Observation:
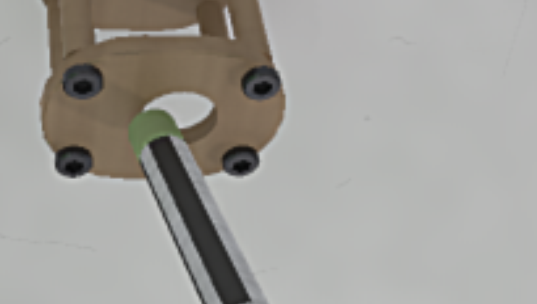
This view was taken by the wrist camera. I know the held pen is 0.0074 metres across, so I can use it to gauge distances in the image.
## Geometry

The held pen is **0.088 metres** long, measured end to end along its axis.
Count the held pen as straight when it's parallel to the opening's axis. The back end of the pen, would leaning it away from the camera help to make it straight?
Yes
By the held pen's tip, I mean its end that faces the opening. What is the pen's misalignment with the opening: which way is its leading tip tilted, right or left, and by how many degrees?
Left, 10 degrees
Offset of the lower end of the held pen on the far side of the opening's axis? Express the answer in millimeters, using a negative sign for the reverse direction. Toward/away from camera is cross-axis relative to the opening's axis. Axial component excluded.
-0.5
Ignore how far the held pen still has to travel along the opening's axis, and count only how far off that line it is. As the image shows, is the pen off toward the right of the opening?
No
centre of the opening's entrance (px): [178, 120]
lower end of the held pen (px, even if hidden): [150, 127]
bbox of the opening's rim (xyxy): [138, 92, 217, 146]
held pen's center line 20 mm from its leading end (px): [185, 200]
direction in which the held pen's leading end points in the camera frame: [-0.32, -0.46, 0.83]
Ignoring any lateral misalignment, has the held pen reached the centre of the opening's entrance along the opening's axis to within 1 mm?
yes
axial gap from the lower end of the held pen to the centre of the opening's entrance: 1.0 mm
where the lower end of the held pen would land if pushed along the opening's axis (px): [149, 122]
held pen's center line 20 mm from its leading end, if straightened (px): [166, 233]
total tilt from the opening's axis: 19 deg
